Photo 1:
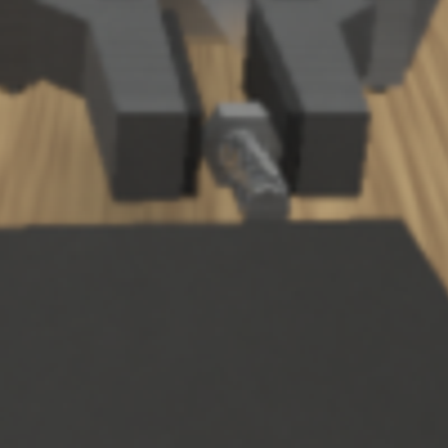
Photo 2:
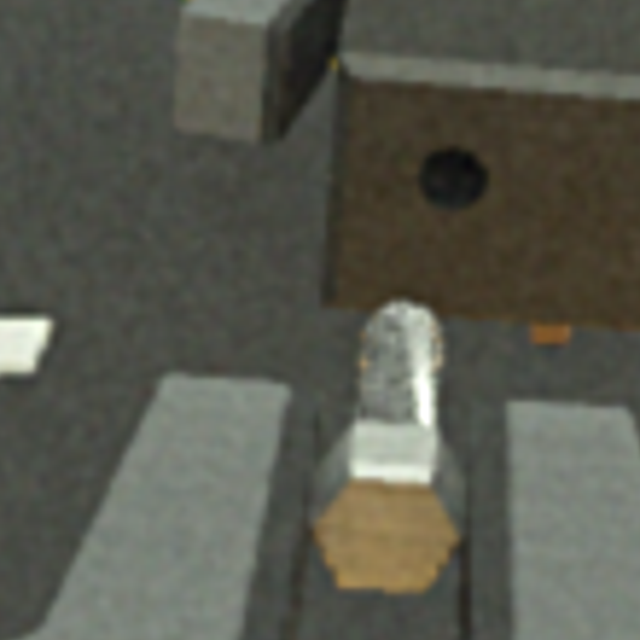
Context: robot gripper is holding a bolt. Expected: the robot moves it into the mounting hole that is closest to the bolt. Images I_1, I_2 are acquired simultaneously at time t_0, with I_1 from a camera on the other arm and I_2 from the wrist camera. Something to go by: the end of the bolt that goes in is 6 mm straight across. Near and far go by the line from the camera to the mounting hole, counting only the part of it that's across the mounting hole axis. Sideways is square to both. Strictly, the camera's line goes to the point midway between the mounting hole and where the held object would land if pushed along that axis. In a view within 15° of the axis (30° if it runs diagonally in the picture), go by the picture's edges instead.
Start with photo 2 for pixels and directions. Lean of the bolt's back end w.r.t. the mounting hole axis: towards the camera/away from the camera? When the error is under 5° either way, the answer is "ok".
ok
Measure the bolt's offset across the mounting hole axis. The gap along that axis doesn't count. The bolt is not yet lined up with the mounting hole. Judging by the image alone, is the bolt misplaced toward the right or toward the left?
Toward the left
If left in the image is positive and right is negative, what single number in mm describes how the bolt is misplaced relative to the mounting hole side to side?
+3.2 mm
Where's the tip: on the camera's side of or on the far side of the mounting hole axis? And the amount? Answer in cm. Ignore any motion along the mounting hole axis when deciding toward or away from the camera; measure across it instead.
far side, 0.03 cm
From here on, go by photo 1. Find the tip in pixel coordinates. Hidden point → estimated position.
(266, 211)
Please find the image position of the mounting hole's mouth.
(280, 315)
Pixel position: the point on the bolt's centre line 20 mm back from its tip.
(238, 144)
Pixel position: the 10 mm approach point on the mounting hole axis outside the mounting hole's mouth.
(262, 267)
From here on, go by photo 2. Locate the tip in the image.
(403, 337)
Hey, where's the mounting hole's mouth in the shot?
(452, 179)
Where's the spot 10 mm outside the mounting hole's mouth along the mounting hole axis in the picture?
(450, 237)
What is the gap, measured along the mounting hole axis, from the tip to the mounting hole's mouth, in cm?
2.45 cm
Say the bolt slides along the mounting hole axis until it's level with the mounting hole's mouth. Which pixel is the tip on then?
(416, 180)
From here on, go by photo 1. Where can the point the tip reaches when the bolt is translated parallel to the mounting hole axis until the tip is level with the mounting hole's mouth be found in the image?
(312, 318)
